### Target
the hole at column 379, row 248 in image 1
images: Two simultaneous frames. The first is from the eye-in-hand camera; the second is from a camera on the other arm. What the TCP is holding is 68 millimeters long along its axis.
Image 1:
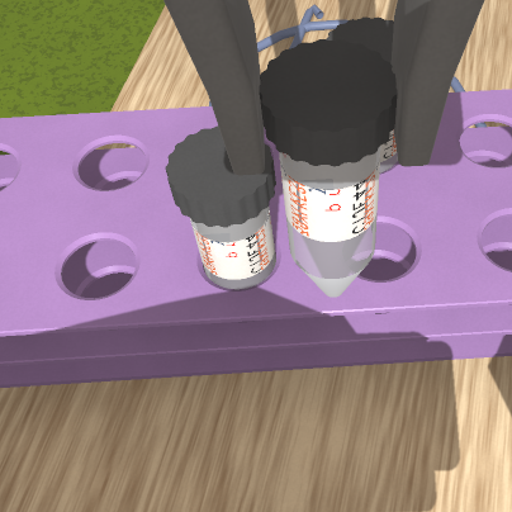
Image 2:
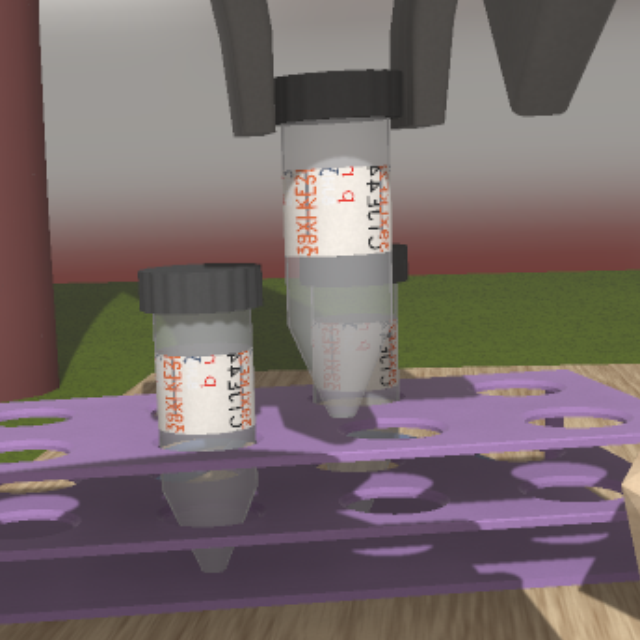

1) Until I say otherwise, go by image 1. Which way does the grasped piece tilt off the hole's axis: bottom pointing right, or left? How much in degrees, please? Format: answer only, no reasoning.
0°
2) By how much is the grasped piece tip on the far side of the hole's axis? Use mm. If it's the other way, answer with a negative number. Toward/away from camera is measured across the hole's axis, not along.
-20.2
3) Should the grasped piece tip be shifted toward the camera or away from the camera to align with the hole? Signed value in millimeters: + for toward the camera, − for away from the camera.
-20.2
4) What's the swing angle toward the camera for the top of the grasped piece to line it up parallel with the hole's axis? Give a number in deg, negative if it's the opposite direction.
0
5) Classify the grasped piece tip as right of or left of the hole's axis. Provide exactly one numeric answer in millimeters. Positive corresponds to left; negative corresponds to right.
12.7
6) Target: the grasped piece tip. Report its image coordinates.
(333, 289)
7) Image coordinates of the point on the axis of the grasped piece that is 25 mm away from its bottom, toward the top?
(331, 229)
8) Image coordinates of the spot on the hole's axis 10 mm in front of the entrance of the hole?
(381, 226)
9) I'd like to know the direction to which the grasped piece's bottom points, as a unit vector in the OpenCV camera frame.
[0.02, 0.52, 0.85]
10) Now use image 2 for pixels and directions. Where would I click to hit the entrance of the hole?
(392, 428)
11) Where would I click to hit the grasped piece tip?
(342, 415)
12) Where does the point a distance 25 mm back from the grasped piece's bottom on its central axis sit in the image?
(339, 294)
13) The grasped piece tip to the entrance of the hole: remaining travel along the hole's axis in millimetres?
7.2 mm
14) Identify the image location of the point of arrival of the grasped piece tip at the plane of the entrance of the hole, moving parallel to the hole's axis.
(343, 449)
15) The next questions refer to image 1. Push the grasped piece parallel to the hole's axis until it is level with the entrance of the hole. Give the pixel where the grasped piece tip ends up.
(333, 304)
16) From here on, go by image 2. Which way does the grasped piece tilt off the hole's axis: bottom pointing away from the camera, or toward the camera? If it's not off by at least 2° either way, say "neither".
neither
